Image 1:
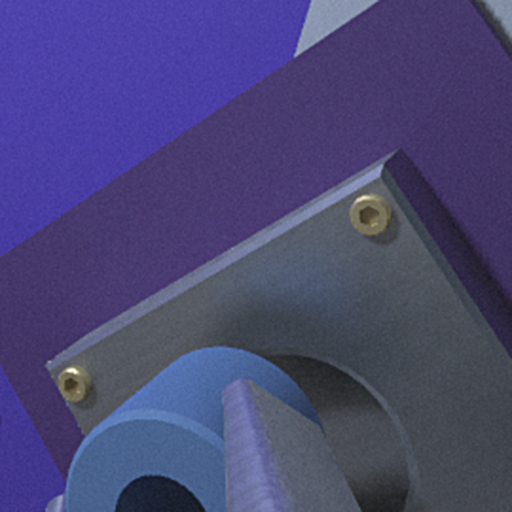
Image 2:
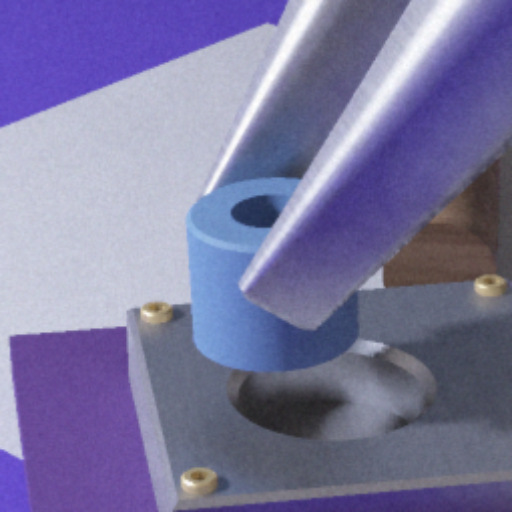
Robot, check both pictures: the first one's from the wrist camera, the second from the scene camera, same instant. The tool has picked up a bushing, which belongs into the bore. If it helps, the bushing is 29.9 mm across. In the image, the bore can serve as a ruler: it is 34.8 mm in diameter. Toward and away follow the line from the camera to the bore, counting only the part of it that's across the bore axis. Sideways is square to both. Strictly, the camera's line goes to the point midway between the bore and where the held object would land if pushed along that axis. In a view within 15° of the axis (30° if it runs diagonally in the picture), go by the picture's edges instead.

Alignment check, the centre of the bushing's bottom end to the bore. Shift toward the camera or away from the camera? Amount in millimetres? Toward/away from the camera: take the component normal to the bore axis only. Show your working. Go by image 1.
Image 1: leading end at [232, 445], bore at [297, 464]
Image 2: leading end at [276, 332], bore at [331, 386]
Let g be the gap along the axis, d the offset away from image 1's camera, and s the offset to the right in image 1
s ≈ -9.6 mm
In image 1 it looks 3.2 mm out along the axis: 0.55 g + 0.83 d + 0.05 s = 3.2
In image 2 it looks 9.8 mm out along the axis: 0.87 g - 0.39 d + 0.29 s = 9.8
Solving: g = 12.7 mm, d = -4.0 mm
Answer: away, 4.0 mm
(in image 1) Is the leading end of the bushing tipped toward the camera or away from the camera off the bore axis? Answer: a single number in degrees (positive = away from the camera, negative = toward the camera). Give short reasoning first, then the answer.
Leading end at [232, 445]
10 mm back along its center line: [206, 477]
If it were straight, that would be at [207, 479]
The difference has a component of 1.3 px toward the camera
At about 6.09 px/mm, that's 1.3 / 6.09 = 0.2 mm
Its tail end leans asin(0.2 / 10) = 1° that way, so its leading end points away from the camera
Answer: 1
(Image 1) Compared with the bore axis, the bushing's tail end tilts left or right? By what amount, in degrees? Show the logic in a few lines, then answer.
Leading end at [232, 445]
10 mm back along its center line: [206, 477]
If it were straight, that would be at [207, 479]
The difference has a component of 2.2 px left
At about 7.43 px/mm, that's 2.2 / 7.43 = 0.3 mm
Its tail end leans asin(0.3 / 10) = 2° that way, so its leading end points right
Answer: left, 2°
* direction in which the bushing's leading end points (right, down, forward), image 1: [0.41, -0.04, 0.91]
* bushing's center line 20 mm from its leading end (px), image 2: [271, 231]
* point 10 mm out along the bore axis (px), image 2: [331, 338]
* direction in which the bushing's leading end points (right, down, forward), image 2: [0.05, 0.85, 0.53]
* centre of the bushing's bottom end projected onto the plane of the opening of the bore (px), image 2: [276, 393]
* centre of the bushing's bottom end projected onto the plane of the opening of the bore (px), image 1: [260, 408]
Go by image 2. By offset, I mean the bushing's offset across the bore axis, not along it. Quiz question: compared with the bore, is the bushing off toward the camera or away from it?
Toward it
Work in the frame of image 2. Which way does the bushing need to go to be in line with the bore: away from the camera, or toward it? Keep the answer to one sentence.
It needs to go away from the camera.
